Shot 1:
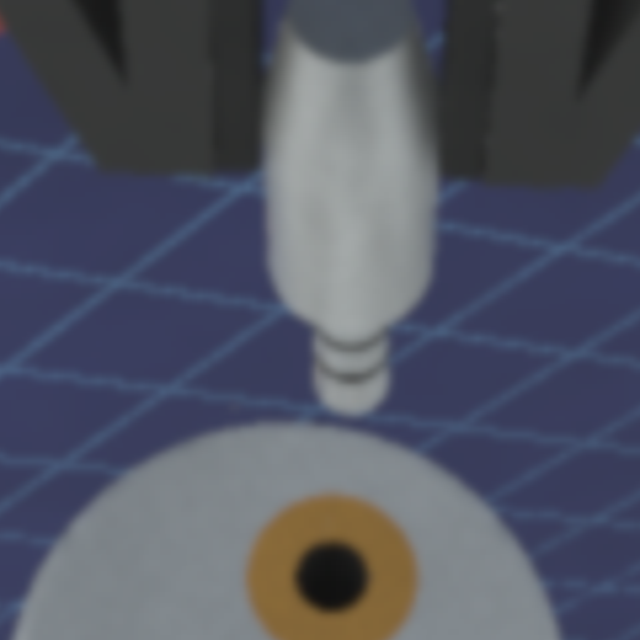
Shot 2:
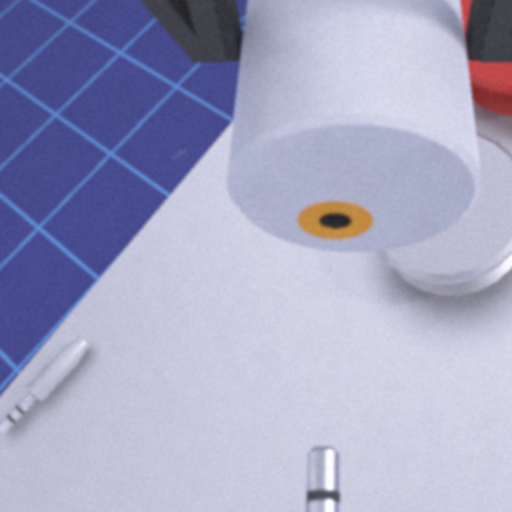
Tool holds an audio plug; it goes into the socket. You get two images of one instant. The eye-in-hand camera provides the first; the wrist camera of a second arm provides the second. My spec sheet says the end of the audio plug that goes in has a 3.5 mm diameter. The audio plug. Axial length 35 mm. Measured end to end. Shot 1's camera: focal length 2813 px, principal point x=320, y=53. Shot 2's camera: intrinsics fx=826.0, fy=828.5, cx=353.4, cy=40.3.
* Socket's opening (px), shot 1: x=332, y=576
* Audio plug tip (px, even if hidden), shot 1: x=351, y=383
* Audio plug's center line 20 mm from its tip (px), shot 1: x=351, y=195
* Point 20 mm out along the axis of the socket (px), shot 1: x=332, y=456
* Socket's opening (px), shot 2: x=335, y=220
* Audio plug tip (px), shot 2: x=323, y=448
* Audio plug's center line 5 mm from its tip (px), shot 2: x=322, y=501
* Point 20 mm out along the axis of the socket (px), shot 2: x=332, y=382
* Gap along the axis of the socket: 26 mm
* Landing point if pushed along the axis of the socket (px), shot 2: x=328, y=226
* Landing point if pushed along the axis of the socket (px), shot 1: x=348, y=553

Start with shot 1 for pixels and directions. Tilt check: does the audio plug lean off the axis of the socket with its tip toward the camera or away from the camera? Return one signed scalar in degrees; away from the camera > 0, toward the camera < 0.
-2

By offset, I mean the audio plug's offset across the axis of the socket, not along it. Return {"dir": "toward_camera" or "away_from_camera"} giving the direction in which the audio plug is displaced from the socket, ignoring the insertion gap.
{"dir": "away_from_camera"}

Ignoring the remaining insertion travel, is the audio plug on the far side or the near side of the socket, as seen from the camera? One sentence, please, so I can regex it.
It is on the far side.

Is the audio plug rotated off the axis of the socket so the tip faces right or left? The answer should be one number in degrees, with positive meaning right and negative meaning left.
0

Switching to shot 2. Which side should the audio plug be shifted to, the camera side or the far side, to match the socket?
The camera side, 1 mm.
